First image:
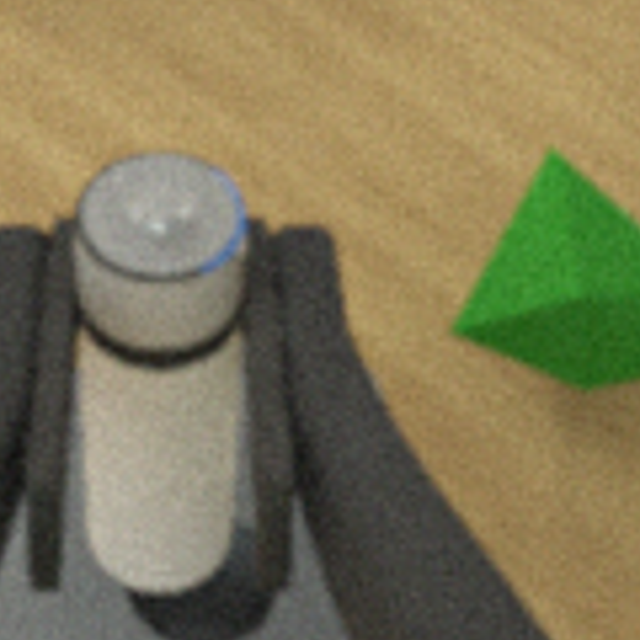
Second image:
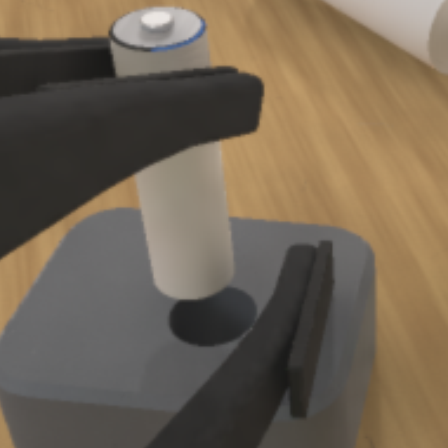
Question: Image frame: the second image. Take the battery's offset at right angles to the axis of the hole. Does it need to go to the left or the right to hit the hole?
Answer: right
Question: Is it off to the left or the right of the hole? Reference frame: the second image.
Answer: left
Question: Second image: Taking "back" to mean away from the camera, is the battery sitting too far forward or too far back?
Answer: too far back
